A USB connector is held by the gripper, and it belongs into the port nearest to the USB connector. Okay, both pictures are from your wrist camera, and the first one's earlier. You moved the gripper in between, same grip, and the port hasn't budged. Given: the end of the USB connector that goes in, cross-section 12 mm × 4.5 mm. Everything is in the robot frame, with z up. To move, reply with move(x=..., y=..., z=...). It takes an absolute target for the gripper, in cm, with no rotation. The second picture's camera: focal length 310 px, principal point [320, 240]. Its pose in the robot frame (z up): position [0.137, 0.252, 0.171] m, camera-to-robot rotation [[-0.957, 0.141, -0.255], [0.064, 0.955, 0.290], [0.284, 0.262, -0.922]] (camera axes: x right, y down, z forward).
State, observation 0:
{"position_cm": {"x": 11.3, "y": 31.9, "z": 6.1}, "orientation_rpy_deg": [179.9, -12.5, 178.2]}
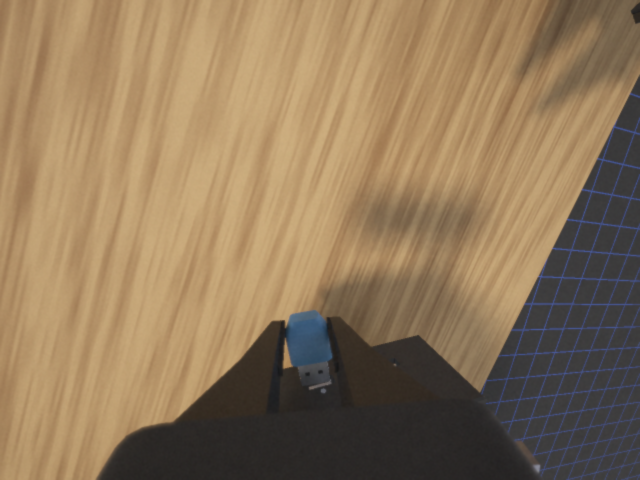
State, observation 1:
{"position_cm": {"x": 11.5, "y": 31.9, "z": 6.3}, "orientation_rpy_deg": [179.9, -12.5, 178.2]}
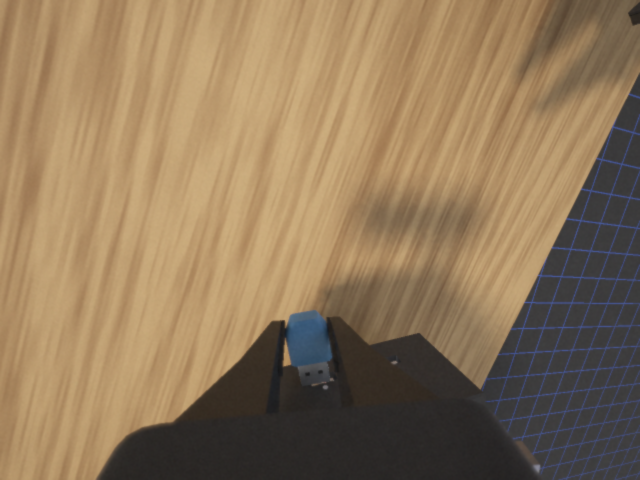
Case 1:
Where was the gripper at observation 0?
{"x": 11.3, "y": 31.9, "z": 6.1}
